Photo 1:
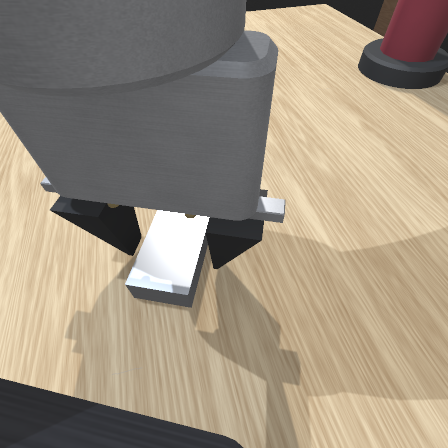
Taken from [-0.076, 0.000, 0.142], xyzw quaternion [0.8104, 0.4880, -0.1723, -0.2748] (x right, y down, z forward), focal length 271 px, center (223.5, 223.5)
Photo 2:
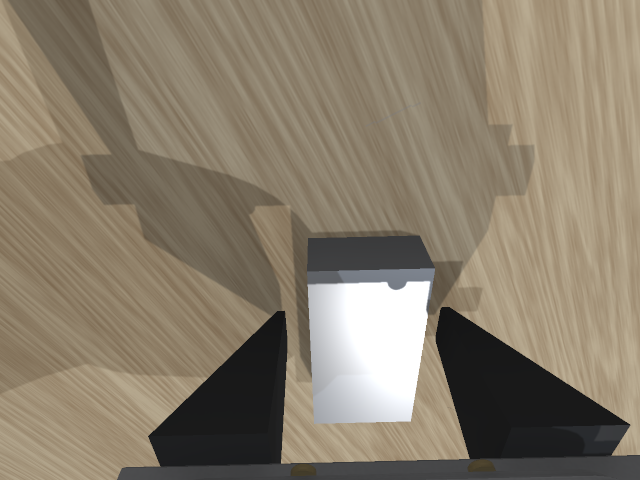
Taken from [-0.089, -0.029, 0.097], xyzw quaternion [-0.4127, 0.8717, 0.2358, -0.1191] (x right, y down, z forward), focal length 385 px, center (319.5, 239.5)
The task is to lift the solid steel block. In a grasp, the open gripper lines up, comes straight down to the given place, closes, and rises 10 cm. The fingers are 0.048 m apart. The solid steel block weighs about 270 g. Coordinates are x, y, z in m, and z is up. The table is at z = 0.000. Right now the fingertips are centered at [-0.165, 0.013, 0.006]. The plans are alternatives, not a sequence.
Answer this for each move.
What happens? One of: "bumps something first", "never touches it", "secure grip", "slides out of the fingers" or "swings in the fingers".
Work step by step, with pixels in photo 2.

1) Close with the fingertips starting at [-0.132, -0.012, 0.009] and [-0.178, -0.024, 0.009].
Open fingertips: [369, 210] and [492, 298]
Their height above the table: 0.009 m
Way in: clear.
The fingers overlap it by 0.008 m from their tips.
They meet a corner or a slope.
That's too steep for friction to hold.
Answer: slides out of the fingers

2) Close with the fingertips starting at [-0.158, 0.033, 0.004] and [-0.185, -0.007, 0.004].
Open fingertips: [301, 338] and [447, 325]
Their height above the table: 0.004 m
Way in: clear.
The fingers overlap it by 0.013 m from their tips.
Width at the pads: 0.032 m
Once gripped, the pads press on it head-on.
Weight: about 270 g
Center of mass: [363, 336], 0.003 m horizontally from the middle of where it's gripped
The pads can hold that.
Answer: secure grip

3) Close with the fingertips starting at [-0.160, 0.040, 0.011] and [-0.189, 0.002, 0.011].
Open fingertips: [286, 368] and [436, 364]
Their height above the table: 0.011 m
Way in: clear.
The fingers overlap it by 0.005 m from their tips.
Width at the pads: 0.032 m
Once gripped, the pads press on it head-on.
Weight: about 270 g
Center of mass: [363, 336], 0.010 m horizontally from the middle of where it's gripped
The pads can hold that.
Answer: secure grip

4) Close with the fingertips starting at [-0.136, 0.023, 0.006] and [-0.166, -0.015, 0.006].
Open fingertips: [279, 286] and [442, 282]
Their height above the table: 0.006 m
Way in: clear.
The fingers overlap it by 0.011 m from their tips.
Width at the pads: 0.032 m
Once gripped, the pads press on it head-on.
Weight: about 270 g
Center of mass: [363, 336], 0.019 m horizontally from the middle of where it's gripped
The pads can hold that.
Answer: secure grip

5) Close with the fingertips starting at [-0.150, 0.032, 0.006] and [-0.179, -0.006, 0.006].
Open fingertips: [286, 326] and [437, 323]
Their height above the table: 0.006 m
Way in: clear.
The fingers overlap it by 0.011 m from their tips.
Width at the pads: 0.032 m
Once gripped, the pads press on it head-on.
Weight: about 270 g
Center of mass: [363, 336], 0.003 m horizontally from the middle of where it's gripped
The pads can hold that.
Answer: secure grip
